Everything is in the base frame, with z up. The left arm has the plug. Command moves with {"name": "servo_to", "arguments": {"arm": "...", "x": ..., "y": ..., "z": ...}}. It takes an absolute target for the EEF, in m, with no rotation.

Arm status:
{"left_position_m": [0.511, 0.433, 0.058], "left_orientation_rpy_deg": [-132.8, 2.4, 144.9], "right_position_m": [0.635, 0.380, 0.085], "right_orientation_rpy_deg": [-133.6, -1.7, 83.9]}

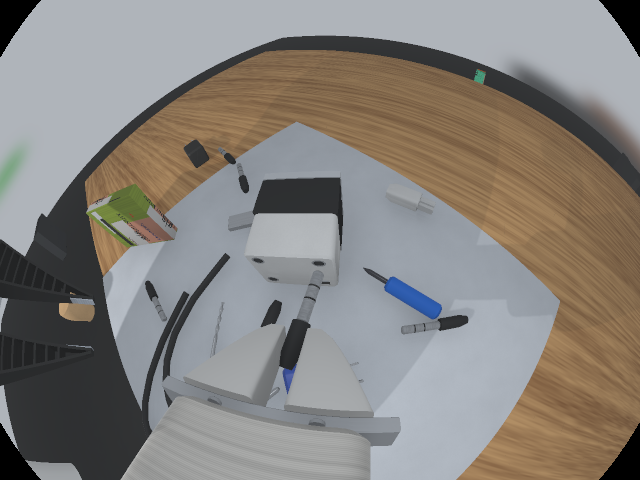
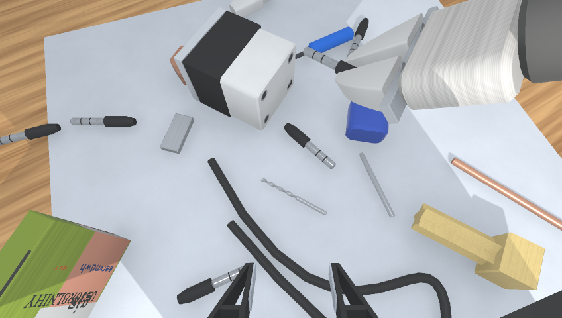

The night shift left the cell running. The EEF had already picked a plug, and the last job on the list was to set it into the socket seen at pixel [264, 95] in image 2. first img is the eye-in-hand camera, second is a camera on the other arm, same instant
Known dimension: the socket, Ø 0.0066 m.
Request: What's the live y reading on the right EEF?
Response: 0.380
